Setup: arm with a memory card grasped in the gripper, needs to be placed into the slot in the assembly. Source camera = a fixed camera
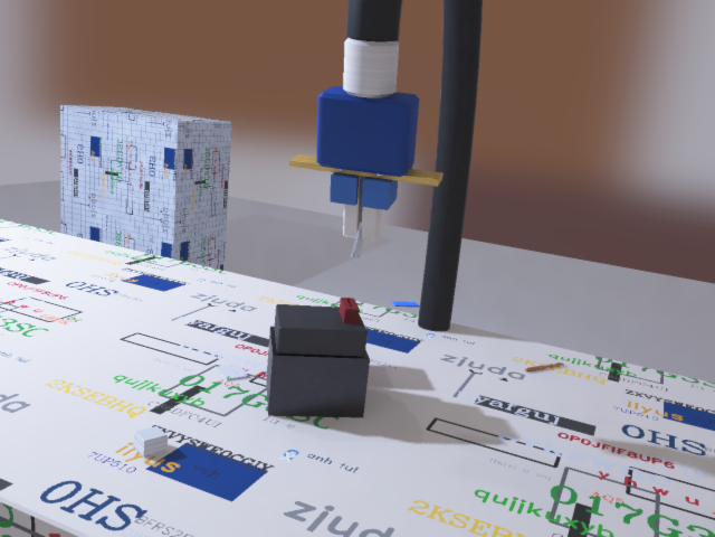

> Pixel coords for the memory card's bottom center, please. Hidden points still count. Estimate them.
(354, 257)

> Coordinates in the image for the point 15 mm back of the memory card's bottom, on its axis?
(359, 241)

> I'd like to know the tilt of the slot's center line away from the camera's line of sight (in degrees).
73.1

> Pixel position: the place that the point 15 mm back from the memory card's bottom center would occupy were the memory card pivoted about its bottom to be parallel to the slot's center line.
(356, 241)

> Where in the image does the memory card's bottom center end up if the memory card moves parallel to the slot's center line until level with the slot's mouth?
(350, 303)

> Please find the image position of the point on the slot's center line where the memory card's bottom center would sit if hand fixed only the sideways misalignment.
(354, 257)

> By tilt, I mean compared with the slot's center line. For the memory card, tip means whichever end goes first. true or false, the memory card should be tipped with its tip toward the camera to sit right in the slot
false

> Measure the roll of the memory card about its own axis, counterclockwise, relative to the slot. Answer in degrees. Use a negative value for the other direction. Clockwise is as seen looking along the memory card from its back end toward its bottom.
-24.3

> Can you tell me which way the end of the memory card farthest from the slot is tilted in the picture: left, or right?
Right

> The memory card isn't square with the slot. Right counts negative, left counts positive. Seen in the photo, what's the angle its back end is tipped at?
-9.4°

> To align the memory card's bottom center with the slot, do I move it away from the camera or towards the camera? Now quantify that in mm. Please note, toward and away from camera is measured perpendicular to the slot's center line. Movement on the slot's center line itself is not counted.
Hard to tell from this view: somewhere between 3 mm towards and 12 mm away. I'd look again from closer, or from another side.
